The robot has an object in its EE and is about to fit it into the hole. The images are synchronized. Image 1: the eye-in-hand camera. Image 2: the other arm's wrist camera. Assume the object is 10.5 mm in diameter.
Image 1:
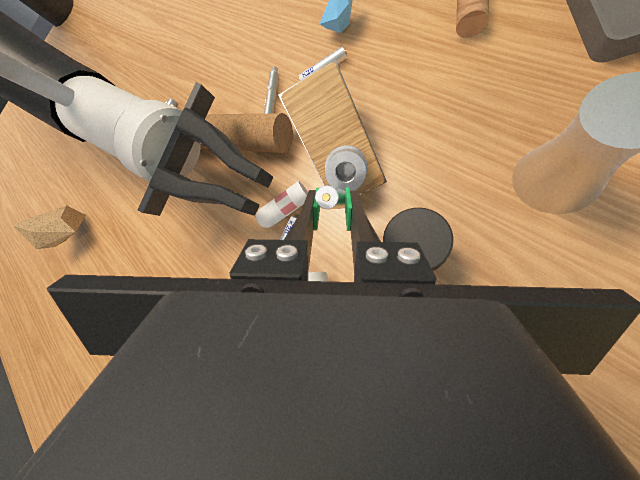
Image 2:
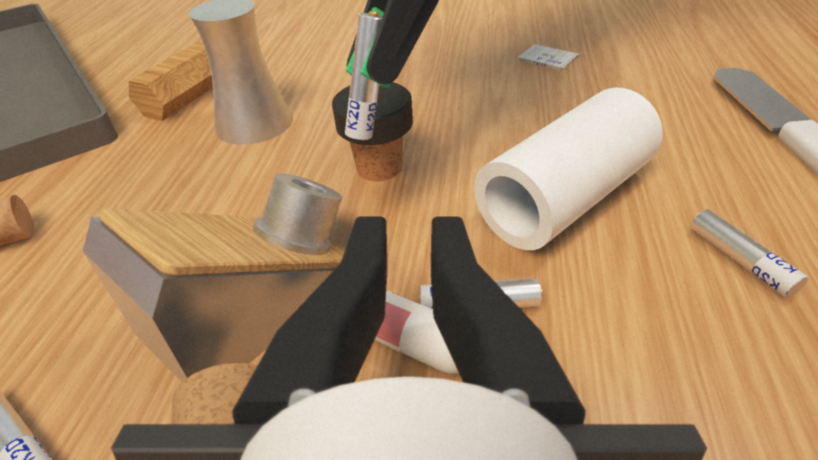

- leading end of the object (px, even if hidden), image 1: (342, 199)
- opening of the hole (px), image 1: (345, 172)
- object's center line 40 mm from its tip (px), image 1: (328, 197)
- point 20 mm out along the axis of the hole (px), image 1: (344, 178)
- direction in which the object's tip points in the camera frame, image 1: [0.24, -0.12, 0.96]
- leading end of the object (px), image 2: (358, 135)
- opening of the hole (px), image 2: (309, 186)
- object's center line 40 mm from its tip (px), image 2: (372, 27)
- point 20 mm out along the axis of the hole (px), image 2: (325, 136)
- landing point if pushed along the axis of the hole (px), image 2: (337, 194)
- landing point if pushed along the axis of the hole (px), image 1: (343, 190)

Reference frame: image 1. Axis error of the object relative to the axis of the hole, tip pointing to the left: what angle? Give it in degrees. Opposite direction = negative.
-8

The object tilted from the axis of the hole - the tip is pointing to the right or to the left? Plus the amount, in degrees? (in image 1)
right, 8°

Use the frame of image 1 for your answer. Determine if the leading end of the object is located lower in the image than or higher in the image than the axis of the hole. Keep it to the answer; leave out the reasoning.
lower

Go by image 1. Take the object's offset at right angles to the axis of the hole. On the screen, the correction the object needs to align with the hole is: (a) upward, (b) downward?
(a) upward

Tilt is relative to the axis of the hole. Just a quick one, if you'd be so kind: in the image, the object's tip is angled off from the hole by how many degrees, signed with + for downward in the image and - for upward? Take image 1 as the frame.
+16°
